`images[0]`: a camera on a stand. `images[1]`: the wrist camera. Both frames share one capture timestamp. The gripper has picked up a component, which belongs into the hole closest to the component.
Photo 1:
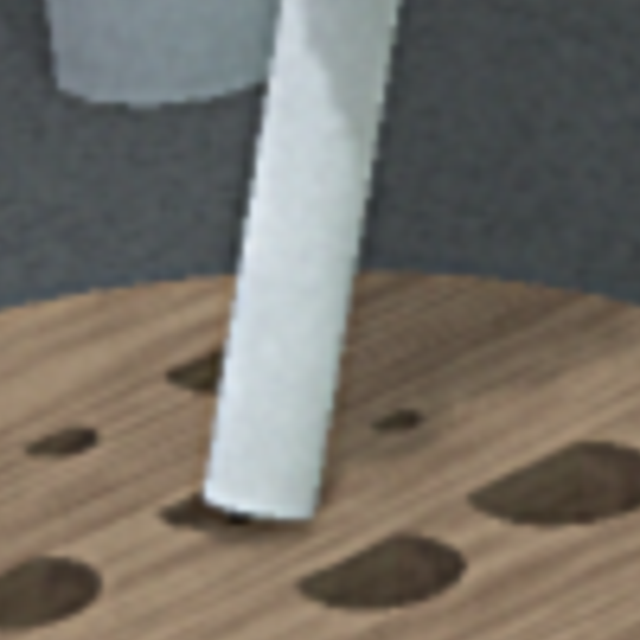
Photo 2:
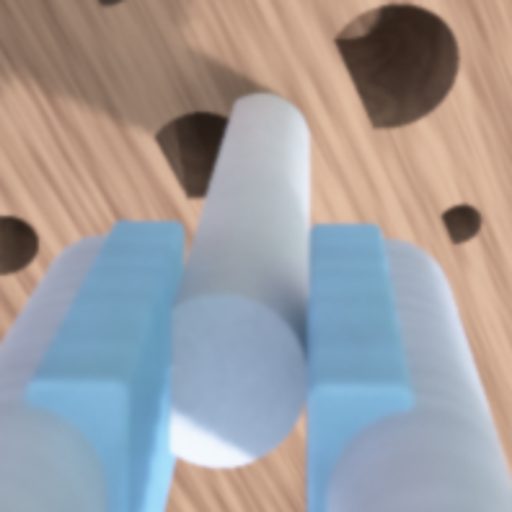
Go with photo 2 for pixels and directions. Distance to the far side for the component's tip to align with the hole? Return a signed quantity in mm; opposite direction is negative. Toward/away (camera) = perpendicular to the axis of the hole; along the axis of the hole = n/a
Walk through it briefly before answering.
Photo 2: tip at (261, 140), hole at (198, 156)
Photo 1: tip at (258, 505), hole at (213, 504)
Let g be the gap along the axis, d the offset away from photo 2's camera, and s the offset to the right in photo 2
s ≈ 11.5 mm
In photo 2 it looks -0.3 mm out along the axis: 0.54 g + 0.84 d - 0.04 s = -0.3
In photo 1 it looks -1.0 mm out along the axis: 0.91 g - 0.18 d - 0.38 s = -1.0
Solving: g = 3.3 mm, d = -1.9 mm
Answer: 1.9
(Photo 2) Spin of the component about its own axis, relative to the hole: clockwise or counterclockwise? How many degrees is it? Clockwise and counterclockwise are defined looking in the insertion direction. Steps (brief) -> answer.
Across its tip, its midline runs from (224, 140) to (299, 141)
Matched to the hole, that would run from (227, 155) to (295, 125)
So it's rolled about 24° clockwise
Answer: Clockwise, 24°
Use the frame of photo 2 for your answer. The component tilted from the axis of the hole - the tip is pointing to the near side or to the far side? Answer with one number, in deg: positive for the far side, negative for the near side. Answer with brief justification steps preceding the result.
Tip at (261, 140)
50 mm back along its center line: (247, 227)
If it were straight, that would be at (316, 335)
The difference has a component of 104.9 px to the near side
At about 5.97 px/mm, that's 104.9 / 5.97 = 17.6 mm
Its back end leans asin(17.6 / 50) = 21° that way, so its tip points to the far side
Answer: 21
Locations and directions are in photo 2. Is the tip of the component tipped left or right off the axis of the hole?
Right
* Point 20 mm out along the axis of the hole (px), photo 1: (199, 382)
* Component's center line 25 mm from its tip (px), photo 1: (285, 339)
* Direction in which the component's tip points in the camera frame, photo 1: [-0.15, 0.95, 0.28]
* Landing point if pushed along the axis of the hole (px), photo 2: (259, 130)
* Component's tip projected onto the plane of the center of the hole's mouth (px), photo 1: (260, 525)
